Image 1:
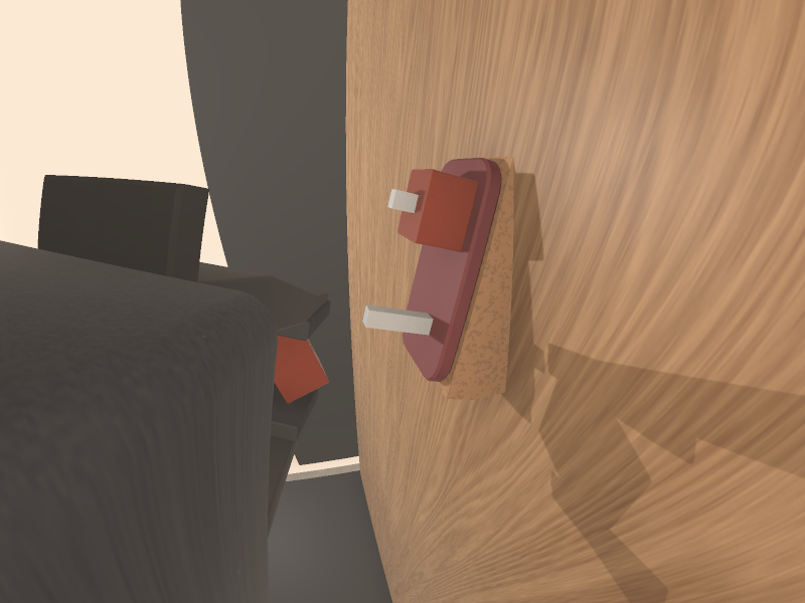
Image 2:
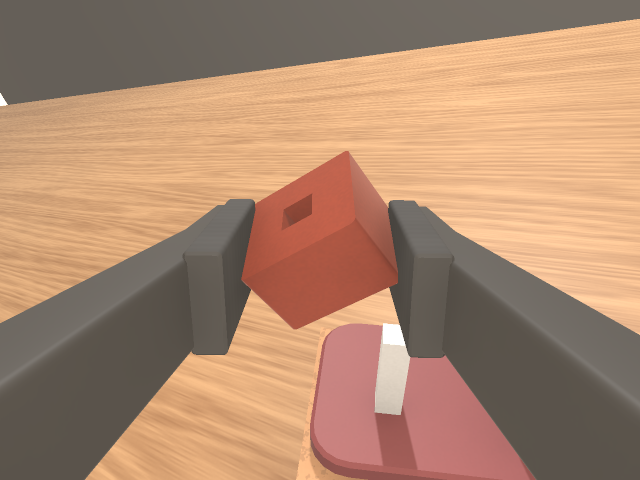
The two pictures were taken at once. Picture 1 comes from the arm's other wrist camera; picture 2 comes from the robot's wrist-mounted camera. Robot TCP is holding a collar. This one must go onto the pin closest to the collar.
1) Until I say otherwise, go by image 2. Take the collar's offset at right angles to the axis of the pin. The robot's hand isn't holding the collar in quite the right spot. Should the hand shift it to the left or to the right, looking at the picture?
It should shift it to the right.
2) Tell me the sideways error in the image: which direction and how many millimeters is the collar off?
Left, 13.5 mm
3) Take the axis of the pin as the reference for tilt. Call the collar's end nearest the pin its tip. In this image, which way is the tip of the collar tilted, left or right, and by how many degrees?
Right, 33 degrees
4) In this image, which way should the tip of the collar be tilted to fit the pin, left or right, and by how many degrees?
Left, 33 degrees
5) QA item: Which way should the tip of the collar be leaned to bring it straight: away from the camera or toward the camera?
The tip should be leaned 10° toward the camera.
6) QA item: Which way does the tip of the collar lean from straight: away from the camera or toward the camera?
The tip leans 10° away from the camera.
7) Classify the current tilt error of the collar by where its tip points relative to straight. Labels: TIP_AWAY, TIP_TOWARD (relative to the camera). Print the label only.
TIP_AWAY
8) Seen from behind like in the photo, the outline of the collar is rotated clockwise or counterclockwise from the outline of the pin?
counterclockwise
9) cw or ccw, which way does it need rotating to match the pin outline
cw
